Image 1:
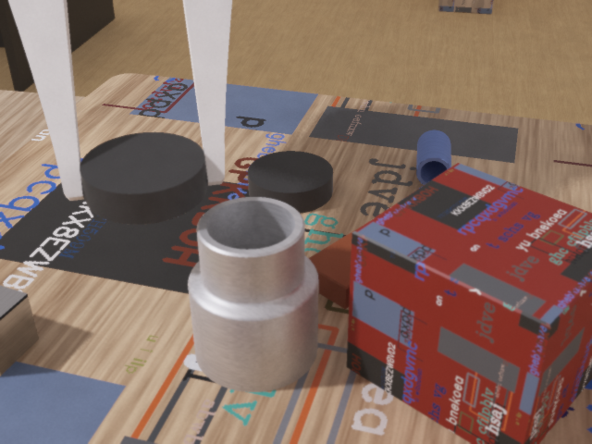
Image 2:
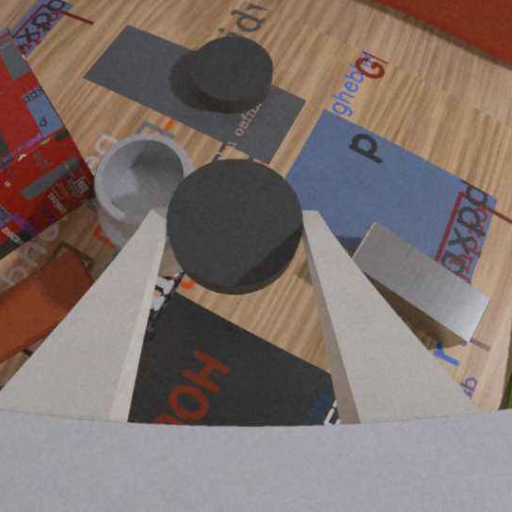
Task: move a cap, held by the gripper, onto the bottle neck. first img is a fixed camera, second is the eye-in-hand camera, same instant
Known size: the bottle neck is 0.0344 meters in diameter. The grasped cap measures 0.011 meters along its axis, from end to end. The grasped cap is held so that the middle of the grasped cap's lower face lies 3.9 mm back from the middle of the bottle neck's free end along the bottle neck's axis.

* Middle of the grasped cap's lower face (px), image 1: [147, 190]
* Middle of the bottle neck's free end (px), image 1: [250, 223]
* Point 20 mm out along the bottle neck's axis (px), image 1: [248, 168]
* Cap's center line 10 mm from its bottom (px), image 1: [143, 164]
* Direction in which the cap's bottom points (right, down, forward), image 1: [0.01, 0.82, 0.57]
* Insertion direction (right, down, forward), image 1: [0.01, 0.84, 0.55]
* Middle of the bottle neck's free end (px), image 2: [142, 176]
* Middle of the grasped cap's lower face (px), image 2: [234, 232]
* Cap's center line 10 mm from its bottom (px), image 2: [234, 220]
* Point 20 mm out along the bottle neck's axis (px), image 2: [131, 147]
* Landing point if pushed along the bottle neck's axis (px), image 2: [234, 236]
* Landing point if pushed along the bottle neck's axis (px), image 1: [148, 200]
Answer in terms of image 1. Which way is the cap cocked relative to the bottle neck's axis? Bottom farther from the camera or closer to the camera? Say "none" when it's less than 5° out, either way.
none
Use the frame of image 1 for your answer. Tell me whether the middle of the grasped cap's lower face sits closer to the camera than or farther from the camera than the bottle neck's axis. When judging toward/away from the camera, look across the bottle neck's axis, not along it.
Farther
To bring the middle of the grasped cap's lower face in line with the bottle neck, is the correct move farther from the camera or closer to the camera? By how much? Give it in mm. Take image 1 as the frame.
Closer, 19.6 mm
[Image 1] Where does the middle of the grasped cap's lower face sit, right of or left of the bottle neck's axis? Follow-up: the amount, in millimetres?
Left, 32.3 mm
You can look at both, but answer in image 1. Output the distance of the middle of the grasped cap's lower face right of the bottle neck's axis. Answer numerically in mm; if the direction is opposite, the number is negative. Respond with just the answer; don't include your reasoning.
-32.3
